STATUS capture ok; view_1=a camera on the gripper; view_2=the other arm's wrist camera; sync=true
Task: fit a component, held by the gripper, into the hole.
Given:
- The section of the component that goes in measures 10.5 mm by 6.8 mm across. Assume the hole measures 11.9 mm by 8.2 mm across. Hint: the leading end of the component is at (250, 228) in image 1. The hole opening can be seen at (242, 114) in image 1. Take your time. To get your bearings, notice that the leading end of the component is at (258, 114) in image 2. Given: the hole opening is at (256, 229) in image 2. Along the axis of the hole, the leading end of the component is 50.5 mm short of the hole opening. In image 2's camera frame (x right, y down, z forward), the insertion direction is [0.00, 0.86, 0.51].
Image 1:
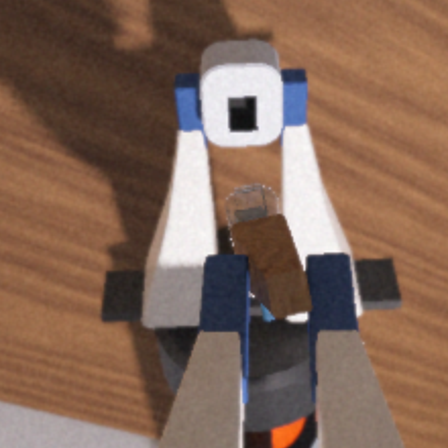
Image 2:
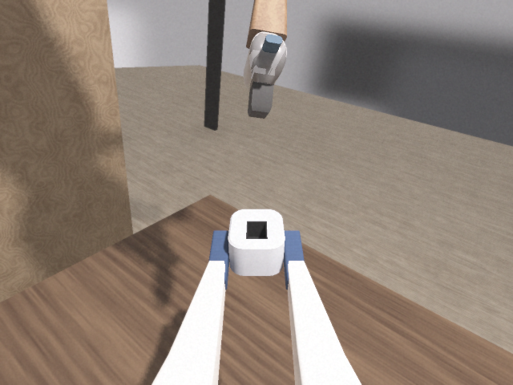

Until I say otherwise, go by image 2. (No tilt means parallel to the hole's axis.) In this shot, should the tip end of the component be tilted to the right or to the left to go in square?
It should be tilted to the right.
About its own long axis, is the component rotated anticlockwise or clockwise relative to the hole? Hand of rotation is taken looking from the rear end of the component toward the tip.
Anticlockwise
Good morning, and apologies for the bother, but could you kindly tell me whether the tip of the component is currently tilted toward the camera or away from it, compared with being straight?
Toward
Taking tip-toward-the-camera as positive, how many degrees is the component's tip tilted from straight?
30 degrees
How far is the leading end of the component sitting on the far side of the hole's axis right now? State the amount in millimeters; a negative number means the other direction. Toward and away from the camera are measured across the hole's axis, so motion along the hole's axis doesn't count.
-1.6
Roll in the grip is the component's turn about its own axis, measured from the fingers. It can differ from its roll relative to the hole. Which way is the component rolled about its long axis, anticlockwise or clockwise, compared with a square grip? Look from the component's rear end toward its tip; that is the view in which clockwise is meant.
Anticlockwise
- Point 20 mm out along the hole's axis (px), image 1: (244, 152)
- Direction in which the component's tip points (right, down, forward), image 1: [-0.10, -0.10, 0.99]
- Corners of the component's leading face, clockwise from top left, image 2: (252, 110), (269, 112), (264, 118), (248, 116)
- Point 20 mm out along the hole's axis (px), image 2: (256, 189)
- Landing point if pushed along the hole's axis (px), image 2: (258, 231)
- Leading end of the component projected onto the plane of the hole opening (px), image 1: (245, 119)
